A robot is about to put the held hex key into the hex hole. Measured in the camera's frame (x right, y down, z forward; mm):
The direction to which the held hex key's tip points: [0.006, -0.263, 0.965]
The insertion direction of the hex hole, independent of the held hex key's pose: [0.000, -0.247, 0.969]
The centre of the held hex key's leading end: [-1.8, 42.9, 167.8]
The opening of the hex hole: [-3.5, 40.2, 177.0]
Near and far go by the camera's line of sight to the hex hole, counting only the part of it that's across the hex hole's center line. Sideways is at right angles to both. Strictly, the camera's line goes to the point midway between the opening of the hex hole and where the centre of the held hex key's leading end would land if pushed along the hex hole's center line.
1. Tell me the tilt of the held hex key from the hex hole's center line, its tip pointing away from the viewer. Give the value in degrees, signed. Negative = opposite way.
-1
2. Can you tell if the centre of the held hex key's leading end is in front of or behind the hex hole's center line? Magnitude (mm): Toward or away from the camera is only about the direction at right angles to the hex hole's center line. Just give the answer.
Behind, 0.2 mm
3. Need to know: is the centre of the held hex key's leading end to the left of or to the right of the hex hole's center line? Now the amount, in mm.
Right, 1.7 mm
